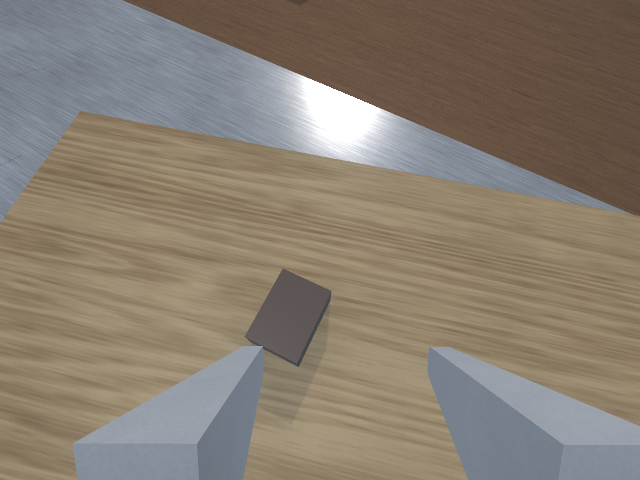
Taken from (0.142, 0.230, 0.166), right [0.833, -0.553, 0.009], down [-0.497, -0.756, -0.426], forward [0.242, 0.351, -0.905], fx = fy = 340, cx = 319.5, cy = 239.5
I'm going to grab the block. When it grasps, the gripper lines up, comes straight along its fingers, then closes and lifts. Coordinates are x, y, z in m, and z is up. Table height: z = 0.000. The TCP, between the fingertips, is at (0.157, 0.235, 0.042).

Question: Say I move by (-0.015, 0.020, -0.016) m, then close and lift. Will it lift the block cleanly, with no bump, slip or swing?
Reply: No.

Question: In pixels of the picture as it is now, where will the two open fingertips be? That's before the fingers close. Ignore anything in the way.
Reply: (210, 341) and (353, 341)

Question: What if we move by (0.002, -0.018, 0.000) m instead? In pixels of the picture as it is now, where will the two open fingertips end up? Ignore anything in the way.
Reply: (294, 404) and (468, 405)
